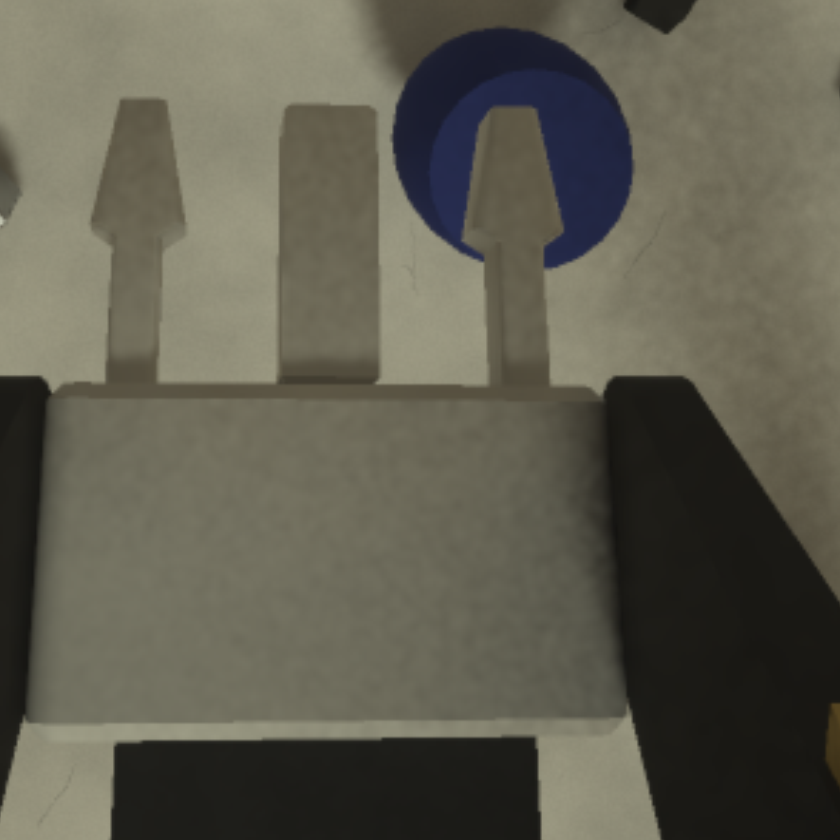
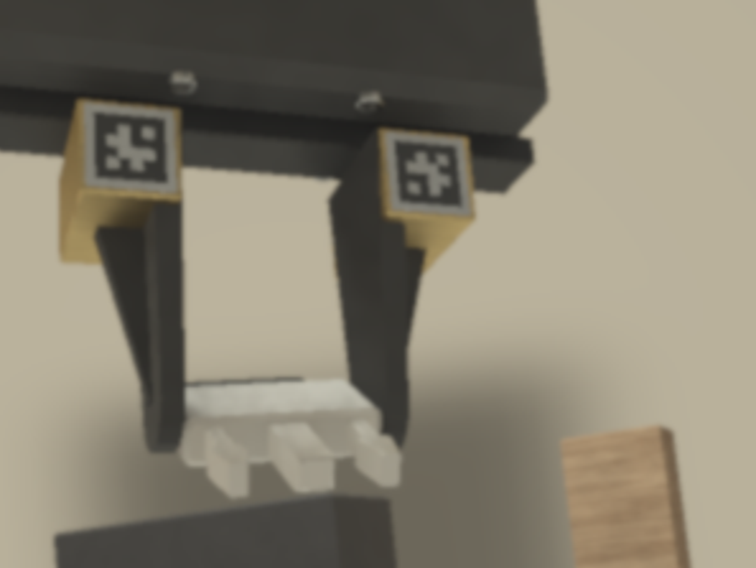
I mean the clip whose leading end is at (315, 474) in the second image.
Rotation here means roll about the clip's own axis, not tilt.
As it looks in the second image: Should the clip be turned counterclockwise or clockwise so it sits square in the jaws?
Clockwise
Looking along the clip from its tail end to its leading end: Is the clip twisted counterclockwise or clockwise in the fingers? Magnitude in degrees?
Clockwise, 5°
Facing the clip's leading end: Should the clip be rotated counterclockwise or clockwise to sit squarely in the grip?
Clockwise
